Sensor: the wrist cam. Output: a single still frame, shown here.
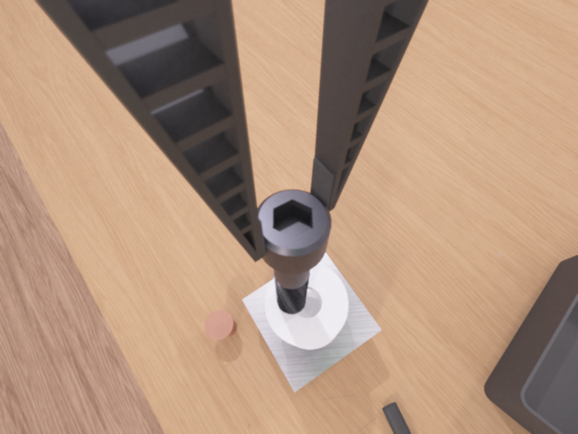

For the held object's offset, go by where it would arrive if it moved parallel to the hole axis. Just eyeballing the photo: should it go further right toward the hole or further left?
It should go further right.
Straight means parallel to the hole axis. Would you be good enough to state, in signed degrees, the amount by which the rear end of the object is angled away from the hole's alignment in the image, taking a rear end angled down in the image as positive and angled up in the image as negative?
-8°
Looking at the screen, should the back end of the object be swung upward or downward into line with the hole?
downward
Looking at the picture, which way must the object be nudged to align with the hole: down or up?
Down
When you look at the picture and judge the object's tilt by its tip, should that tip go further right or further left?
The tip should go further right.
